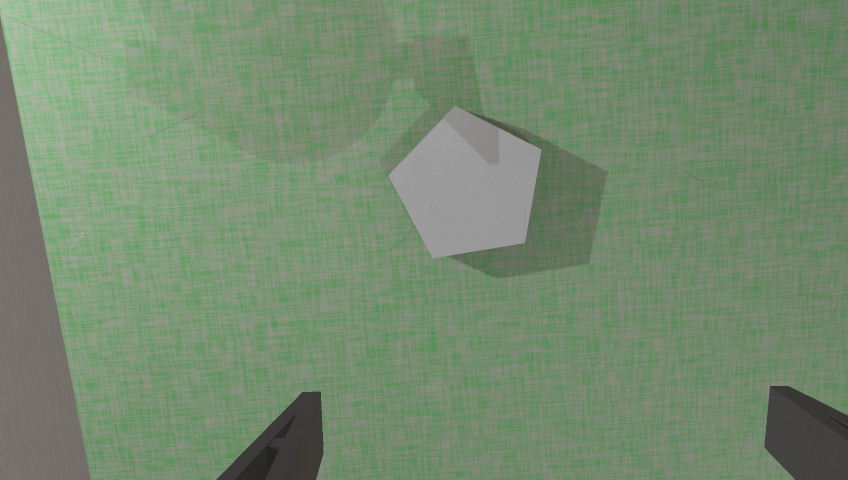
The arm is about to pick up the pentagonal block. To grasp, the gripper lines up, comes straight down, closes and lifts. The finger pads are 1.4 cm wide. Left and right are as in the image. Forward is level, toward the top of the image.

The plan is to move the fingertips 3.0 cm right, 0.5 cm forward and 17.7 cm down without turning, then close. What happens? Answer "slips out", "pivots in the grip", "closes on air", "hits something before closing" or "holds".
hits something before closing

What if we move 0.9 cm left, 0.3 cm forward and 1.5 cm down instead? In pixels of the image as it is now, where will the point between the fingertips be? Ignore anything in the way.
(494, 376)
